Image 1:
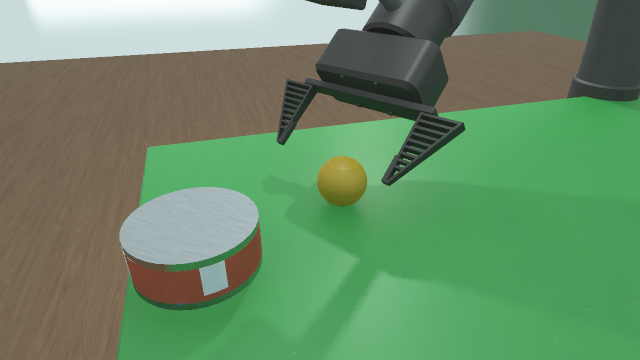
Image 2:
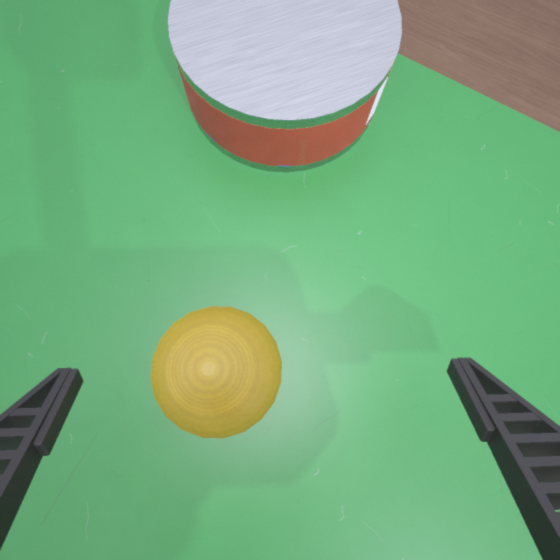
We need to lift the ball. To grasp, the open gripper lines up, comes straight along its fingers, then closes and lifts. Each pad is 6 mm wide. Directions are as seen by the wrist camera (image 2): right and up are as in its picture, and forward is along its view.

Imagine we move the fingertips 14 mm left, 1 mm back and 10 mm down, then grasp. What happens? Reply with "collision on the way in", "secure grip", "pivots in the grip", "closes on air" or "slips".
slips

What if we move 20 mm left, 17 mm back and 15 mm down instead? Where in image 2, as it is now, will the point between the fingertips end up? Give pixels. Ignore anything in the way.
(184, 446)

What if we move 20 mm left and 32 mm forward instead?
(216, 349)
